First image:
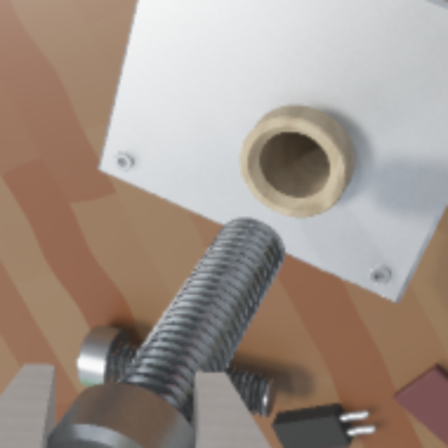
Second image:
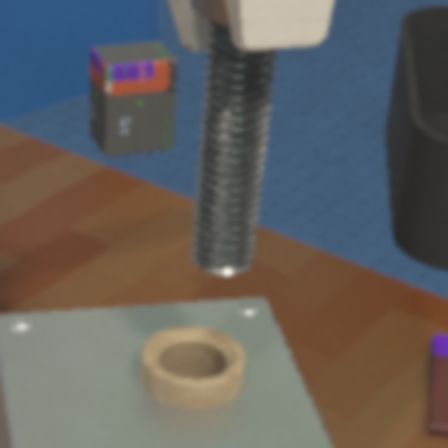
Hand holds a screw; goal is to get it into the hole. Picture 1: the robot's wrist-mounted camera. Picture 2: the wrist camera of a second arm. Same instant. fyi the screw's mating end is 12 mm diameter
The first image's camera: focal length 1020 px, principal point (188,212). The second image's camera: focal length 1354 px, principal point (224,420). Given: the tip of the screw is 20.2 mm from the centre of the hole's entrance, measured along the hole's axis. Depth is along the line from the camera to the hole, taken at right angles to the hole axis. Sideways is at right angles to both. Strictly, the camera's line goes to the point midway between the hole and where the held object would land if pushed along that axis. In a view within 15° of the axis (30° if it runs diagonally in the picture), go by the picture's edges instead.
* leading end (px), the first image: (251,246)
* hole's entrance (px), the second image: (193,353)
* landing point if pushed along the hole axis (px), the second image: (214,350)
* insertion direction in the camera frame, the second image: [-0.07, 0.79, 0.61]
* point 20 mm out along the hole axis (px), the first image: (256,223)
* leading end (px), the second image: (221,260)

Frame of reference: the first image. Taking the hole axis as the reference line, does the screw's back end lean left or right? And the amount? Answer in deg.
1° right

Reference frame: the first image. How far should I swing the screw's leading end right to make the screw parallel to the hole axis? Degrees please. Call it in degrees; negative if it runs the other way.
1

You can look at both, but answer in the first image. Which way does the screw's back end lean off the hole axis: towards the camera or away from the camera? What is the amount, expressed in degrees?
1° away
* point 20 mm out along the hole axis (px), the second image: (199,264)

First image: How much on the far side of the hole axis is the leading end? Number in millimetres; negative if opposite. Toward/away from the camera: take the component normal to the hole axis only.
4
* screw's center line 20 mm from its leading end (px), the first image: (209,315)
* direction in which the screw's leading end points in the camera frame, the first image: [0.36, -0.50, 0.79]
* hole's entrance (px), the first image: (291,169)
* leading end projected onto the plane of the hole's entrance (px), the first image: (287,190)
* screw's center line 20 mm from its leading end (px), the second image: (231,161)

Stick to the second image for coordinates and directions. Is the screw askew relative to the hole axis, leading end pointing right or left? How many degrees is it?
1° left

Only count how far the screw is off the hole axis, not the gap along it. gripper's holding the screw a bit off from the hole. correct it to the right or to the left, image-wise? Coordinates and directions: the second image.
to the left

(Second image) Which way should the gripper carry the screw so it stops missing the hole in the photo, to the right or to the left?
It should carry it to the left.
